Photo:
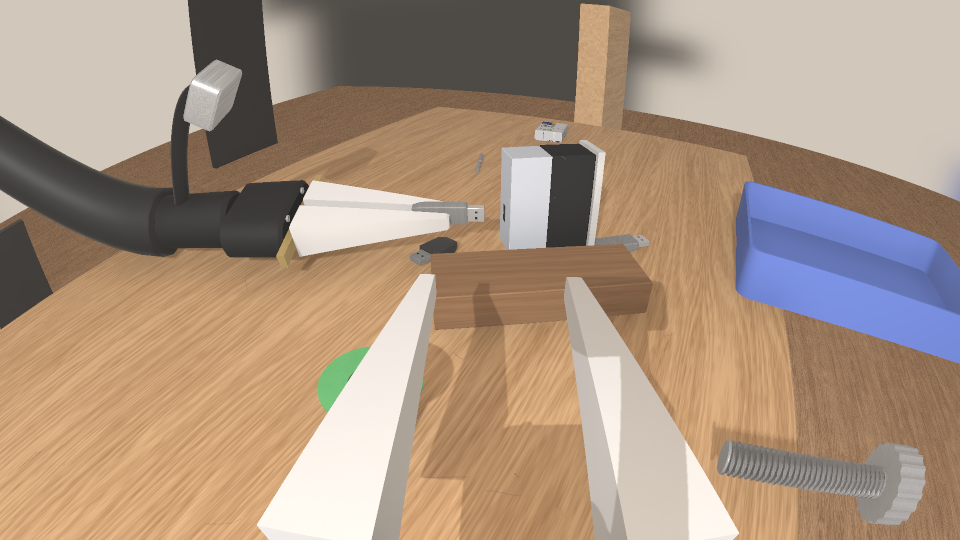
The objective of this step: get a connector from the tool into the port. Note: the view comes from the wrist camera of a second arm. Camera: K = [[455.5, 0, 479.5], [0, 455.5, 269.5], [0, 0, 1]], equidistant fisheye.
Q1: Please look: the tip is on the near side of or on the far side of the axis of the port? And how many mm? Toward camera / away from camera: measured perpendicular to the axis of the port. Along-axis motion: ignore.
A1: Hard to tell from this view: probably between 3.0 mm to the near side and 9.0 mm to the far side. I'd look again from closer, or from another side.

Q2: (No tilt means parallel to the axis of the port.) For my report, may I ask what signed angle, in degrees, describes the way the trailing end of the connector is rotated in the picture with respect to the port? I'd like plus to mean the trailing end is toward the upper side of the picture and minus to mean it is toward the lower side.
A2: +6.0°

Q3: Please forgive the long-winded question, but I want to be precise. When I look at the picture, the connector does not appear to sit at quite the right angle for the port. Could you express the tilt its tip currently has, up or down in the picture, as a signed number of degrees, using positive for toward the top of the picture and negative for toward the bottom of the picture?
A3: -6.0°

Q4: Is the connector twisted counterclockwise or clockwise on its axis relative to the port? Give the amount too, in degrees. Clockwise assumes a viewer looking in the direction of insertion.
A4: Unclear from this view: probably between 32.0° clockwise and 4.0° clockwise. A closer look or another angle would help.

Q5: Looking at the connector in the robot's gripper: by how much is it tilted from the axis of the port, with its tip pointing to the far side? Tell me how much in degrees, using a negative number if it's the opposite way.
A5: -12.8

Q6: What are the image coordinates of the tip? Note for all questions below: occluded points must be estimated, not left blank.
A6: (484, 213)

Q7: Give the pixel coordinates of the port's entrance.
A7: (504, 212)

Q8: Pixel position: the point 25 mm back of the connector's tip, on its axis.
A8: (449, 213)

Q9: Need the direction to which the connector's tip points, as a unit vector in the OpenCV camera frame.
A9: [1.00, 0.01, -0.02]

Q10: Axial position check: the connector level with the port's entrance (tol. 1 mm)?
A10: no

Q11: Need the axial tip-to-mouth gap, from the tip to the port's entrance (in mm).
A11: 14.9 mm

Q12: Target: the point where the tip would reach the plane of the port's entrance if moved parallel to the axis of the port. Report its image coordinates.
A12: (504, 211)

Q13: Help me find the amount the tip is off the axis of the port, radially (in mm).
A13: 1.4 mm
